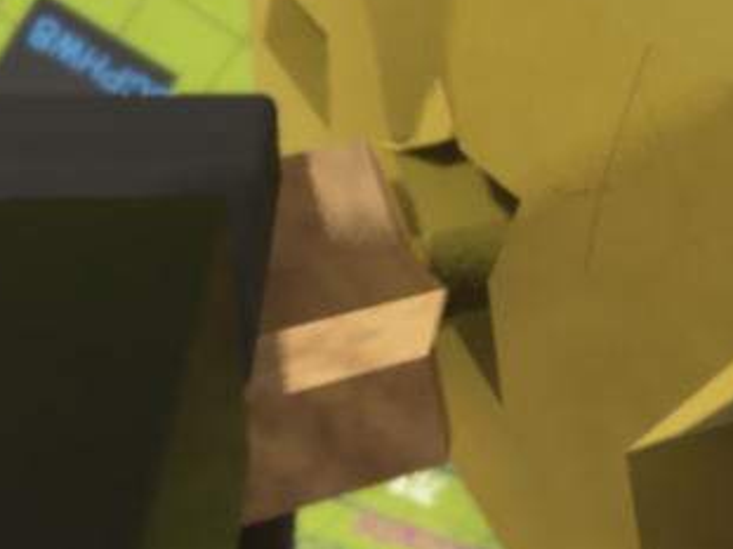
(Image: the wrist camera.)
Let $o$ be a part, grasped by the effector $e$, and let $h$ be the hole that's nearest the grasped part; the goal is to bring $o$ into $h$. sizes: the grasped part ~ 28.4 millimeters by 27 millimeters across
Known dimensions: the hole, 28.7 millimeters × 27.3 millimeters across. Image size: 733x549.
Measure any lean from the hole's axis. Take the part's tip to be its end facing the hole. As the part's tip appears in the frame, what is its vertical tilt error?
Tip tilted up
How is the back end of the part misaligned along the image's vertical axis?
Tilted down
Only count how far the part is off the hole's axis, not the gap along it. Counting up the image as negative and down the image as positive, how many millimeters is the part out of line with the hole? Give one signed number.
+5.9 mm
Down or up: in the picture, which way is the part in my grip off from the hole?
down
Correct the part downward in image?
No
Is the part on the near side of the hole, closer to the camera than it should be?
No
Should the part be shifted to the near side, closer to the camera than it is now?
Yes
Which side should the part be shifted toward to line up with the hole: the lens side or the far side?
the lens side
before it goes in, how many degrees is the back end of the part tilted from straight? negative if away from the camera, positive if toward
-2°
